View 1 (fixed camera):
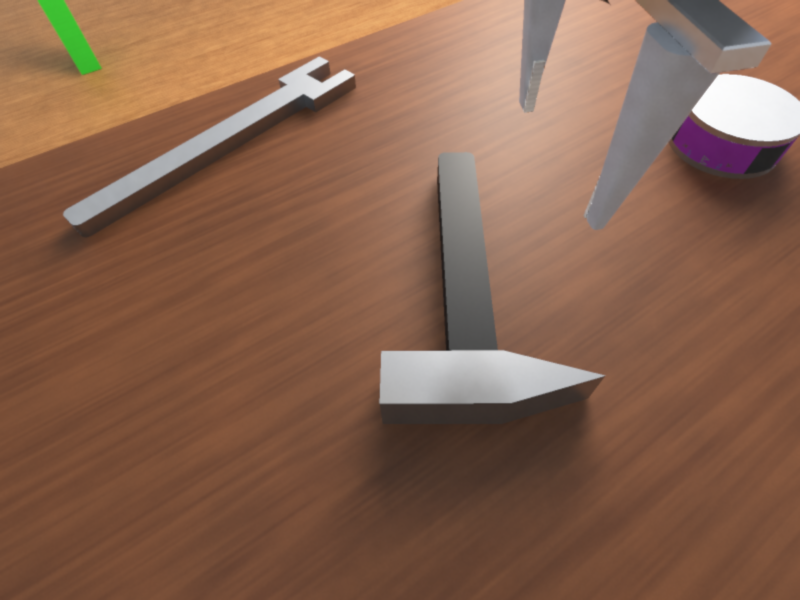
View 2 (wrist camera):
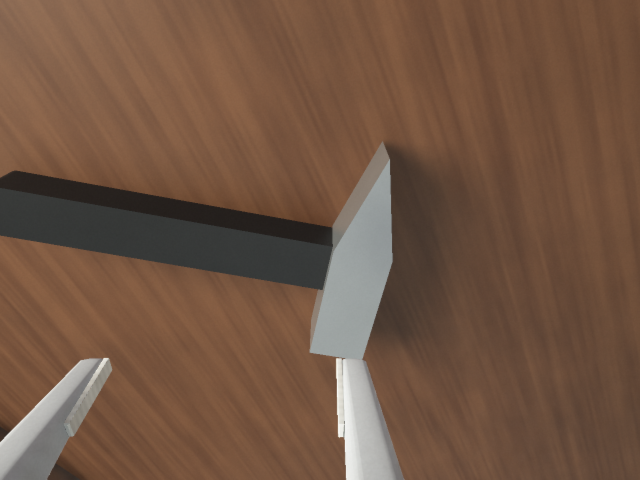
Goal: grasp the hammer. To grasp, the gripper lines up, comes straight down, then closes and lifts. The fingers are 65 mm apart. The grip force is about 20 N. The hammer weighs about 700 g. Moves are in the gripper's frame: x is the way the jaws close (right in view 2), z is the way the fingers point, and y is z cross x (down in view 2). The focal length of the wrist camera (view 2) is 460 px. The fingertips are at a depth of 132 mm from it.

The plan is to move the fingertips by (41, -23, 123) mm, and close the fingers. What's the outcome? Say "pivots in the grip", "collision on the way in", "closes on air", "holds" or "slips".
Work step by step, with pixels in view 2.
Open fingertips: (285, 157) and (415, 156)
Their height above the table: 5 mm
Way in: clear.
The fingers overlap it by 25 mm from their tips.
Width at the pads: 5 mm
Once gripped, the pads press on it about 15° from head-on.
Weight: about 700 g
Center of mass: (336, 269), 63 mm horizontally from the middle of where it's gripped
That's more twist than the pads can resist.
Answer: pivots in the grip
